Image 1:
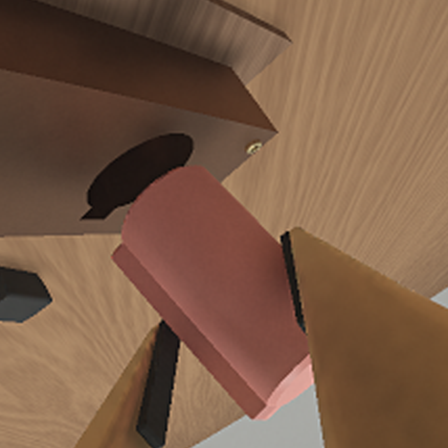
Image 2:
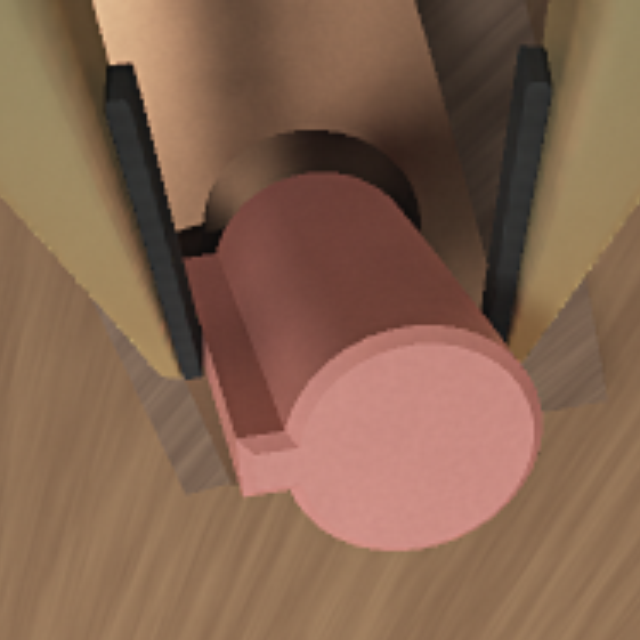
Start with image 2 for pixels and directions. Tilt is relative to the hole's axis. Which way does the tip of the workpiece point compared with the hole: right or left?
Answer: Left

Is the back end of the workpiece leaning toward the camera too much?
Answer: Yes

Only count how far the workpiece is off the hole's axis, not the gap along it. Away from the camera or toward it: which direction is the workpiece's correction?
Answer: Toward the camera.

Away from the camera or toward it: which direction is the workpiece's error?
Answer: Away from the camera.

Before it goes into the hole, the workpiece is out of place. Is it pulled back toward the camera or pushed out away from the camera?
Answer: Pushed out

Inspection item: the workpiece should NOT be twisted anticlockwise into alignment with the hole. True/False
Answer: False
